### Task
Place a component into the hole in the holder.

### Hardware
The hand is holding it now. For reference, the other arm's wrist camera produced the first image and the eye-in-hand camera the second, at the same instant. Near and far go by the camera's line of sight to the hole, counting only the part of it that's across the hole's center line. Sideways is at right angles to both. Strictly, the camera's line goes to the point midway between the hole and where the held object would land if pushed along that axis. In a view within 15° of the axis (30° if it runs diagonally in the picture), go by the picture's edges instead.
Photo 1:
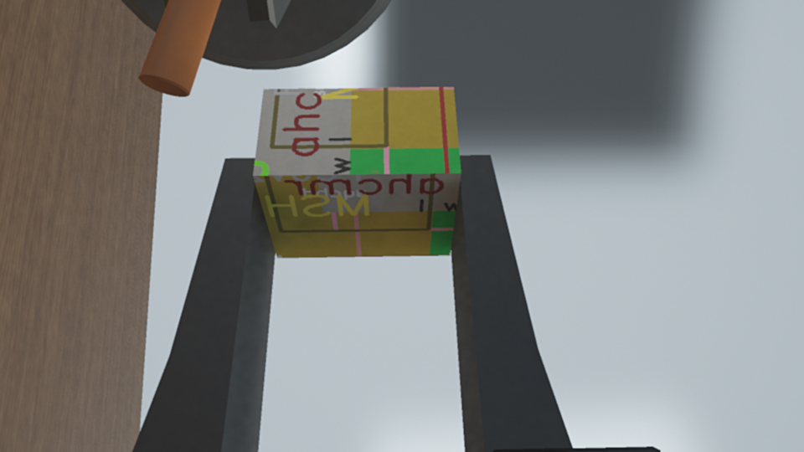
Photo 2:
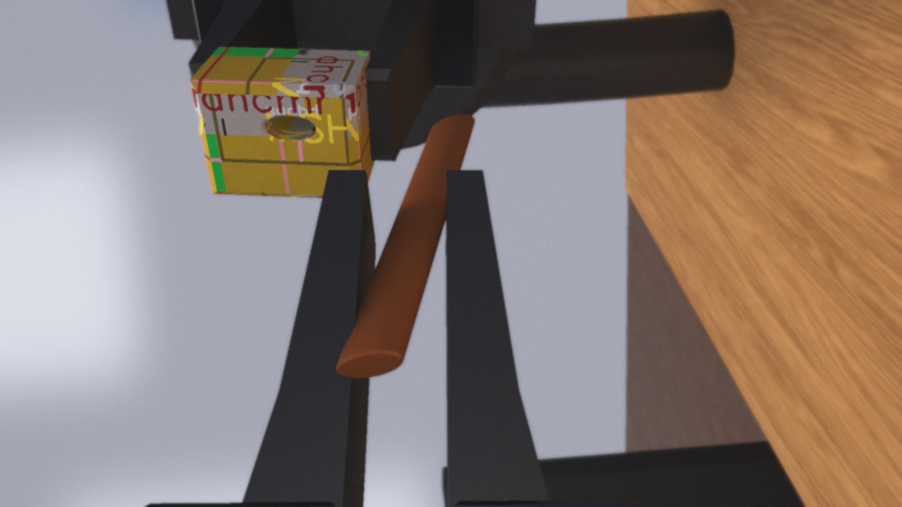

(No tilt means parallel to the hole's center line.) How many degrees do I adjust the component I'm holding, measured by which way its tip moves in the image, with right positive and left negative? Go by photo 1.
5°

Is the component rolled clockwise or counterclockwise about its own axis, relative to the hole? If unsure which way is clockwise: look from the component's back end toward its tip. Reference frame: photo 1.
counterclockwise

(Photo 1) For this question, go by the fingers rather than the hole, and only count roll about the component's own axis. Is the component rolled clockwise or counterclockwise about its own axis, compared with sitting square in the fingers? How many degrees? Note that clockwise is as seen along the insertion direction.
counterclockwise, 24 degrees

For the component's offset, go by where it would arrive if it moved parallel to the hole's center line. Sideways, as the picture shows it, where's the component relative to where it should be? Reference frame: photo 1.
Too far left

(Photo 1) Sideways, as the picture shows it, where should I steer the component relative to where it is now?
Further right
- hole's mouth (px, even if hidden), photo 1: (345, 115)
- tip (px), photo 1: (164, 87)
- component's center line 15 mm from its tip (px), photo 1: (188, 19)
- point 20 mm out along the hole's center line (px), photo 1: (348, 24)
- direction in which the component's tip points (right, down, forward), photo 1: [-0.07, 0.84, -0.54]
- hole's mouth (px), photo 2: (289, 129)
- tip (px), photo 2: (452, 125)
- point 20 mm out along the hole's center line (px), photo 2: (256, 192)
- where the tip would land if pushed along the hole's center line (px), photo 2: (454, 117)
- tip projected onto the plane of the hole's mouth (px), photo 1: (160, 102)

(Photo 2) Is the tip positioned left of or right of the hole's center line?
right

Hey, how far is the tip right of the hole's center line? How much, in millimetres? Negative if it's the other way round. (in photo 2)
24.0

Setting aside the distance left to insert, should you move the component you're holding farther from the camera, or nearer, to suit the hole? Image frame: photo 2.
Farther

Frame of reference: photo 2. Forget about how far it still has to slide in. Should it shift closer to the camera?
No
